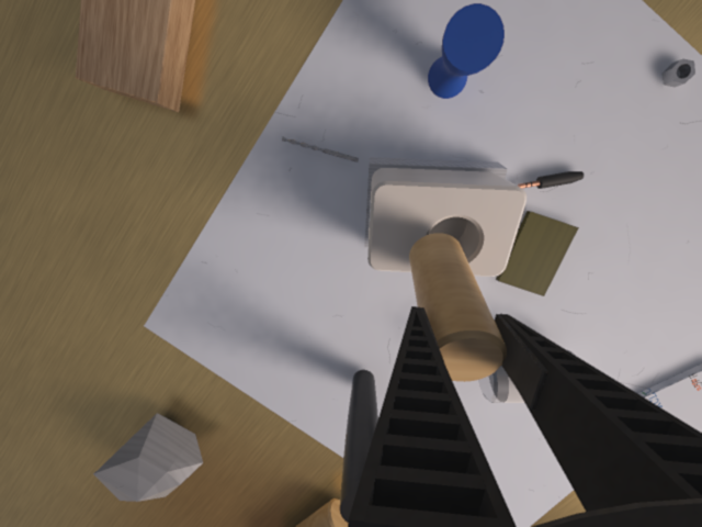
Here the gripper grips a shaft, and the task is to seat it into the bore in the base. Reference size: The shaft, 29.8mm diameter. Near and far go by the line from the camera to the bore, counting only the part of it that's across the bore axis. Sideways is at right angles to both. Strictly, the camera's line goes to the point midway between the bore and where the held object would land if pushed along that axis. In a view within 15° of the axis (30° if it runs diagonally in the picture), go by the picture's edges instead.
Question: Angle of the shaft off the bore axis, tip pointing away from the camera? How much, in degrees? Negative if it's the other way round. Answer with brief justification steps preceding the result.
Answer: Tip at [434, 253]
50 mm back along its center line: [452, 314]
If it were straight, that would be at [455, 303]
The difference has a component of 9.3 px further from the camera
At about 1.84 px/mm, that's 9.3 / 1.84 = 5.1 mm
Its back end leans asin(5.1 / 50) = 6° that way, so its tip points nearer to the camera
=> -6

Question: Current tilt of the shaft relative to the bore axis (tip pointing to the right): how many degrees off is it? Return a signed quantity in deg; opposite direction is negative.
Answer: 4
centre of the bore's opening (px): [453, 242]
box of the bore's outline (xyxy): [427, 218, 480, 265]
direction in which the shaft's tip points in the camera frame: [0.07, -0.57, 0.82]
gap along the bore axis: 5.3 mm
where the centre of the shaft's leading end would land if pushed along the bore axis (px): [433, 249]
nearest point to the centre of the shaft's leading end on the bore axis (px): [455, 246]
